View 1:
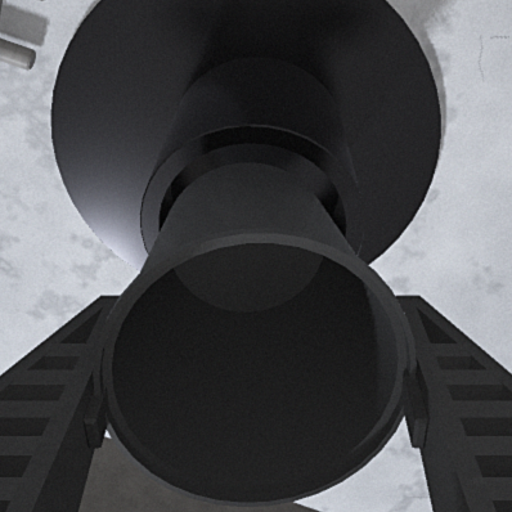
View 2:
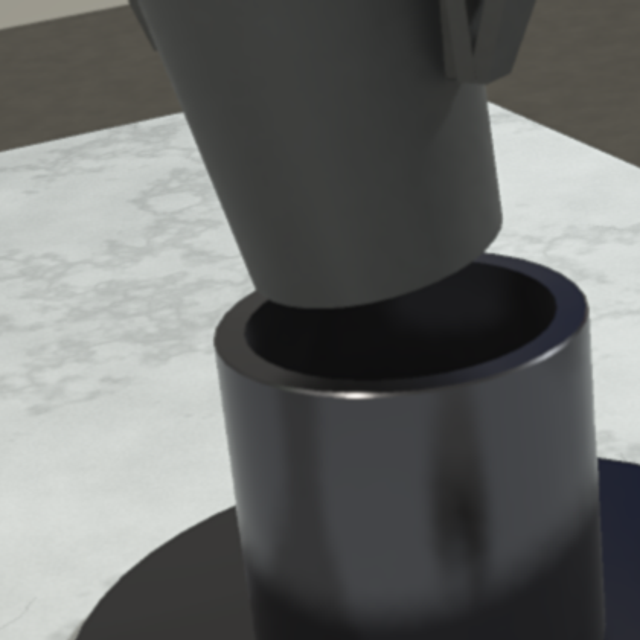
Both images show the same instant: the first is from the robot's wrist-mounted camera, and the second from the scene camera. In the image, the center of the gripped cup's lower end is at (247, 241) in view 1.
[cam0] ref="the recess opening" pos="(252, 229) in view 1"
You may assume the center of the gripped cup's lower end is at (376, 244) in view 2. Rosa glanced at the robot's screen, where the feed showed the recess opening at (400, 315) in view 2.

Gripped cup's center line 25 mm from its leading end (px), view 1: (251, 292)
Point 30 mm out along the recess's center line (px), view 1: (248, 301)
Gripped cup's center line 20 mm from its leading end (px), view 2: (343, 124)
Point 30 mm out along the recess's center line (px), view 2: (382, 132)
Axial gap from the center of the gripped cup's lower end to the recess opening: 13.8 mm
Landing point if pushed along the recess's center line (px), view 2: (384, 328)
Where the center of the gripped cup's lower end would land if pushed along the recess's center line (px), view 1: (249, 212)
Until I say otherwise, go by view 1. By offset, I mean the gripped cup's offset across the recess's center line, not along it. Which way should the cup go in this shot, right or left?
It should go right.
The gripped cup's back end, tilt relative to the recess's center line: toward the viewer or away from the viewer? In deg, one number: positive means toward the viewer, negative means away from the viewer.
9
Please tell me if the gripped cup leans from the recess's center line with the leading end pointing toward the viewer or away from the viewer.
Away
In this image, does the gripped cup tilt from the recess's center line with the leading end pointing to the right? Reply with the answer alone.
No
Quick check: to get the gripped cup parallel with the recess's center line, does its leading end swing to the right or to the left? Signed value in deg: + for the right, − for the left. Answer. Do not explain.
4
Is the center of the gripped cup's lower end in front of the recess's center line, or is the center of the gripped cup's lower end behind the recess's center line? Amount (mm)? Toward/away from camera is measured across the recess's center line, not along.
In front, 5.1 mm
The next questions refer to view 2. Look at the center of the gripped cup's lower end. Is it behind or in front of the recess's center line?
In front
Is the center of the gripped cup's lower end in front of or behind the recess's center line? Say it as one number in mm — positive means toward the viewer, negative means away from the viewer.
4.6
